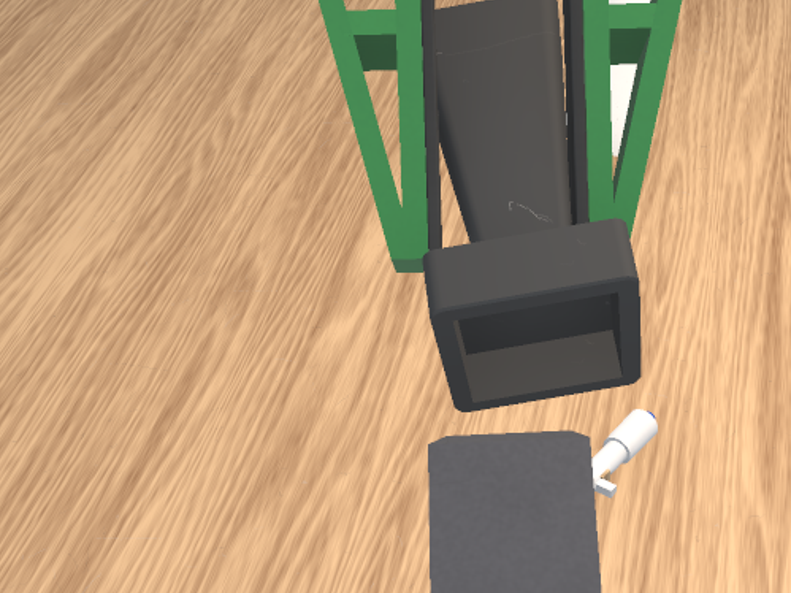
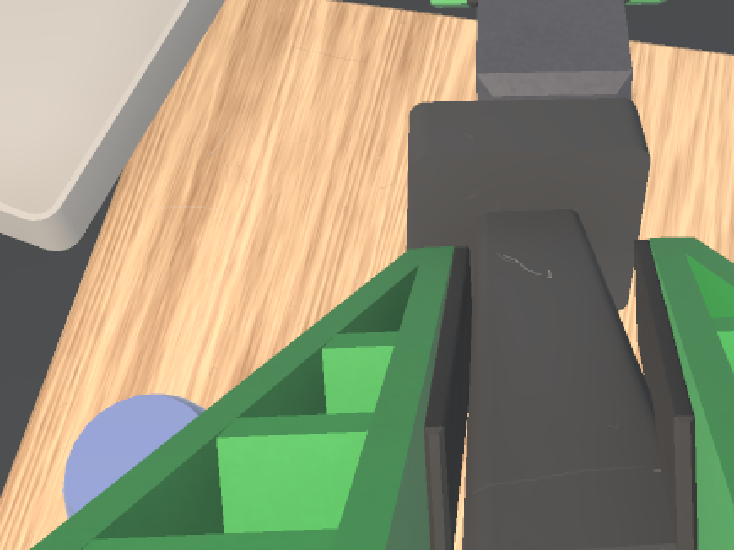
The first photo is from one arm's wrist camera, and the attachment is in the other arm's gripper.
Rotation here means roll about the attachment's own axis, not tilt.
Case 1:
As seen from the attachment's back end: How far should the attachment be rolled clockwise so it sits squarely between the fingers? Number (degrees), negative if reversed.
-6
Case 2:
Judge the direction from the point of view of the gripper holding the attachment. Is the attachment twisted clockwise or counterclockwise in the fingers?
Clockwise
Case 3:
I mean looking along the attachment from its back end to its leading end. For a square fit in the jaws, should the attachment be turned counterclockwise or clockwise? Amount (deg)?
Counterclockwise, 6°
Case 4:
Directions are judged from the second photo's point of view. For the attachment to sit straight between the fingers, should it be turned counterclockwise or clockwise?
Counterclockwise
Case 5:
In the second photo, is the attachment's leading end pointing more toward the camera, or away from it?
Away
